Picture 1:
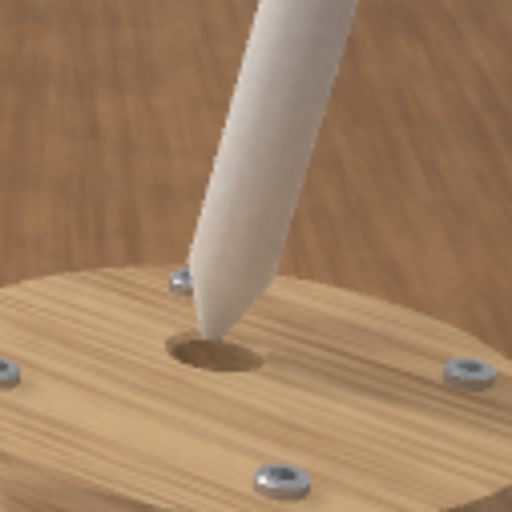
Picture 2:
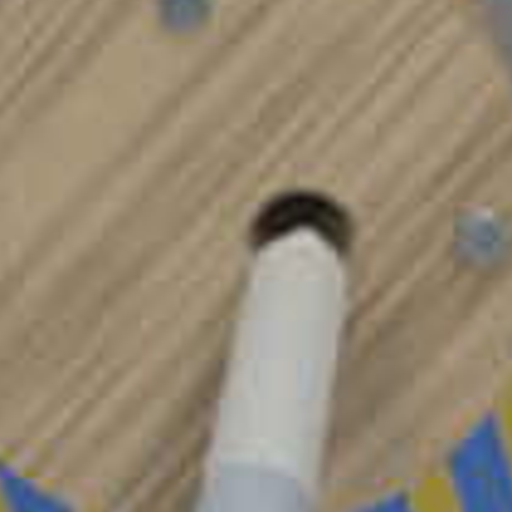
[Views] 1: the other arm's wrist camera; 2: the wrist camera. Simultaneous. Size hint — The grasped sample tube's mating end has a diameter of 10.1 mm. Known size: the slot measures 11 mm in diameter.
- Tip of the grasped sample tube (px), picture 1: (211, 335)
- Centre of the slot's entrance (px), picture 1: (218, 350)
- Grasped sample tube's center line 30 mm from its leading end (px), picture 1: (279, 102)
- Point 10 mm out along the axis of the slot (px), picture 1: (231, 272)
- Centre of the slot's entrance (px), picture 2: (302, 242)
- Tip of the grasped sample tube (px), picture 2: (306, 239)
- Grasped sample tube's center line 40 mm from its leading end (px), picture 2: (267, 446)
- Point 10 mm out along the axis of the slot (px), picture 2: (304, 280)
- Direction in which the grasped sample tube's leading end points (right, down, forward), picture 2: [0.09, -0.42, 0.90]
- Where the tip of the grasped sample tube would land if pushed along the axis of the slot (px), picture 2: (305, 233)
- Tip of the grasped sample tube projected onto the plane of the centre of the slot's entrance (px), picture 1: (209, 349)
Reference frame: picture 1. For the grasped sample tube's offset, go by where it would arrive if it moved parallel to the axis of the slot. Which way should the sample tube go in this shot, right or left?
It should go right.
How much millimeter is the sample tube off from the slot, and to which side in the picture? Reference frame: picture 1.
1 mm to the left
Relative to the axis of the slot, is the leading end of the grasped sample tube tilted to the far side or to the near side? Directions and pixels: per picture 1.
Far side
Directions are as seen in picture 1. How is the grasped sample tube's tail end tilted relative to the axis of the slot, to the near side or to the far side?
Near side
